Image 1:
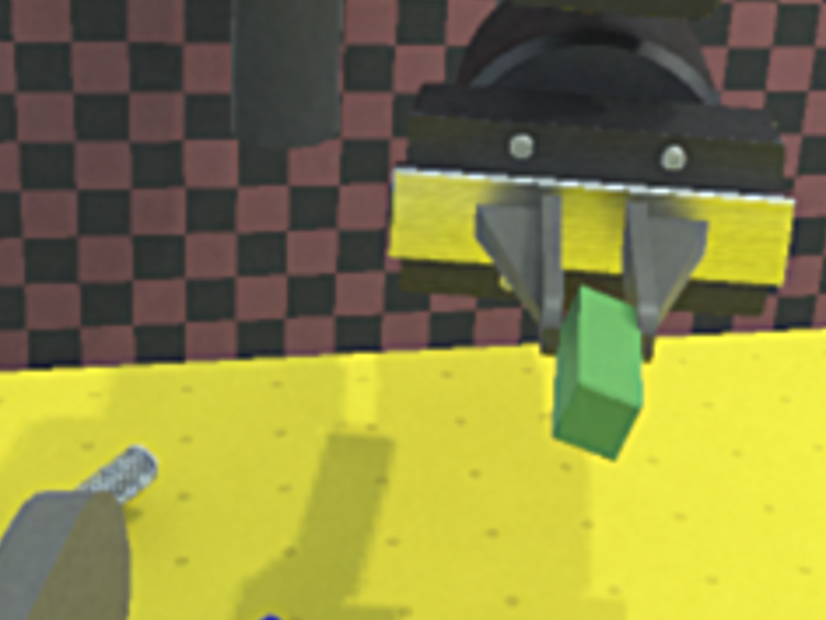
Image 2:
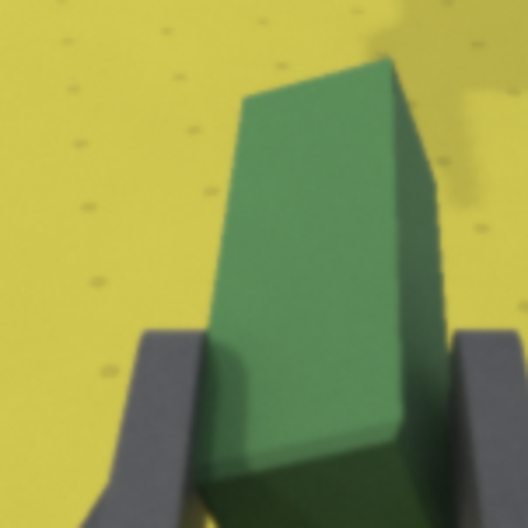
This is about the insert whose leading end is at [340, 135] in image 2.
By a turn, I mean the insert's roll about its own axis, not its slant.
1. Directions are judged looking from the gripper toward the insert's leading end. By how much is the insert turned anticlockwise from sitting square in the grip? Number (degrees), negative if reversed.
18.3
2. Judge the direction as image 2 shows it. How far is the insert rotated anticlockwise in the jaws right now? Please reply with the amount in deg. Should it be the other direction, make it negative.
18.3
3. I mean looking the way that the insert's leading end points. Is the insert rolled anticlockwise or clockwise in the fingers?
anticlockwise
